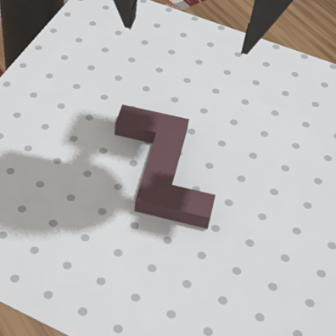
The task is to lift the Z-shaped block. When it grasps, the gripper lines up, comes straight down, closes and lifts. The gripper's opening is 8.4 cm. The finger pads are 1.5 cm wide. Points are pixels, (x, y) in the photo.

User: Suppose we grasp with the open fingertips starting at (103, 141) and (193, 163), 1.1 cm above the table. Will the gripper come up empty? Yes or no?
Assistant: No
